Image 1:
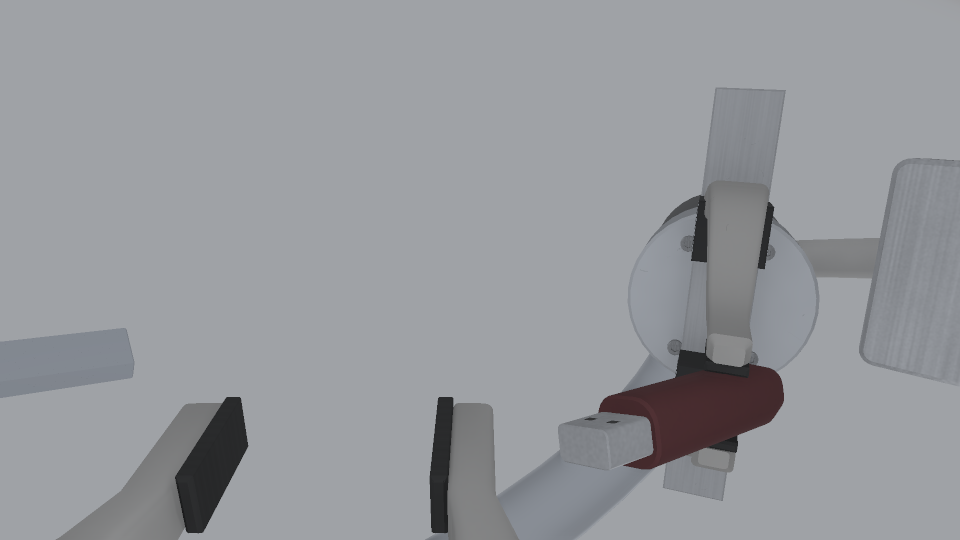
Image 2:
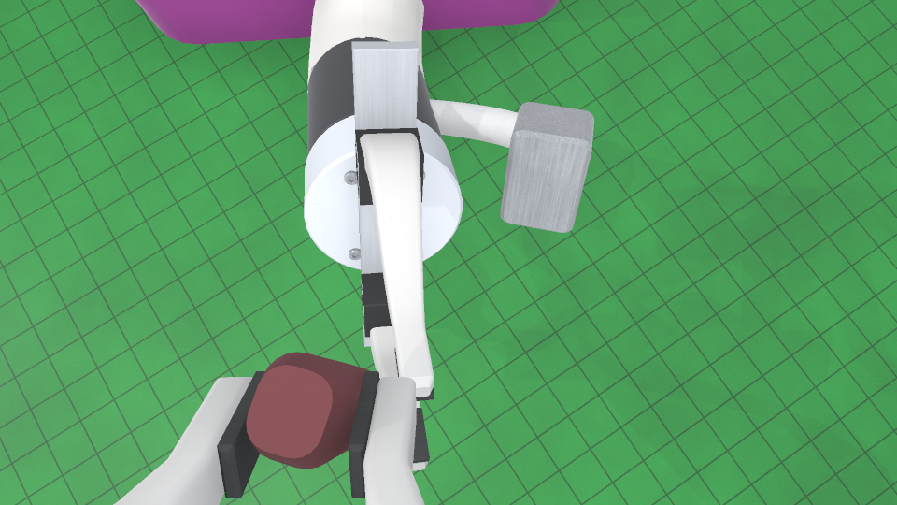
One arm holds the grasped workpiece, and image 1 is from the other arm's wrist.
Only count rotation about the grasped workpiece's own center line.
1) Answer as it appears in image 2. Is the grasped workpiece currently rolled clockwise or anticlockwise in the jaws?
Clockwise
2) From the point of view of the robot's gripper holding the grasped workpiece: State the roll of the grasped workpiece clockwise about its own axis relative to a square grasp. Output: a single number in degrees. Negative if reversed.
+16.7
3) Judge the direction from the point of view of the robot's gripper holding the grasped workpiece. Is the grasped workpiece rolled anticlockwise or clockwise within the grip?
Clockwise
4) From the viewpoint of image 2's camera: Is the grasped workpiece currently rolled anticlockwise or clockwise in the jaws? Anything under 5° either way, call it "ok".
Clockwise
